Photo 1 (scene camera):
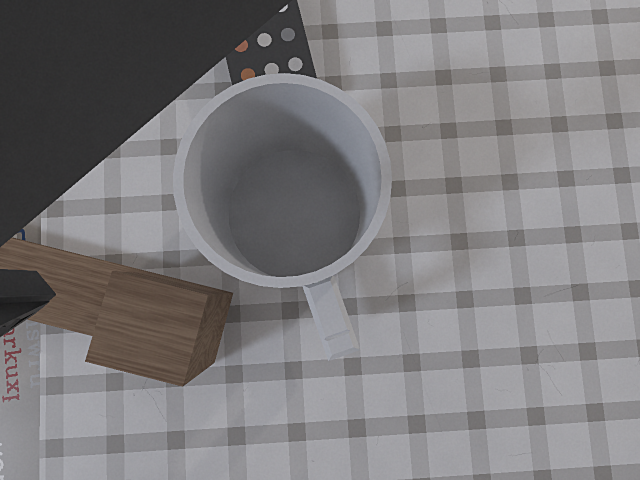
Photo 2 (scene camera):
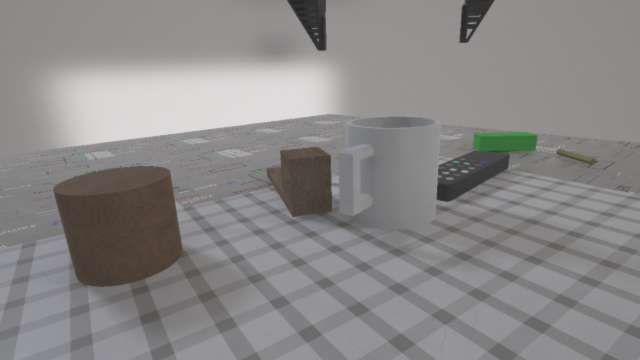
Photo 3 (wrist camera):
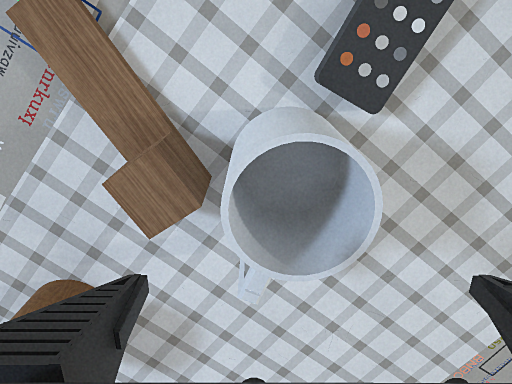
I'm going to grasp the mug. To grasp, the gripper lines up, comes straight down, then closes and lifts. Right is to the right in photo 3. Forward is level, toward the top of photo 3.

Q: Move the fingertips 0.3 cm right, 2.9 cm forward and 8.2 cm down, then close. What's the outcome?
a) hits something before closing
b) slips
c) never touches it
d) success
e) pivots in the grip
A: b

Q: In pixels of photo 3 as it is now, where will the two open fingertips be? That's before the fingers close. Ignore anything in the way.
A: [193, 134] and [397, 135]

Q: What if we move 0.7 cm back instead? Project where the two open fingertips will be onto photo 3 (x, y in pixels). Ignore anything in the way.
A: [151, 302] and [465, 302]

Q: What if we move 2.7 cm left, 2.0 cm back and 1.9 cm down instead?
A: [95, 298] and [359, 298]

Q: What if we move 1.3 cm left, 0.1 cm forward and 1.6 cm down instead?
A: [123, 253] and [408, 254]

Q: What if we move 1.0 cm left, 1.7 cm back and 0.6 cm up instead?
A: [117, 340] and [436, 341]
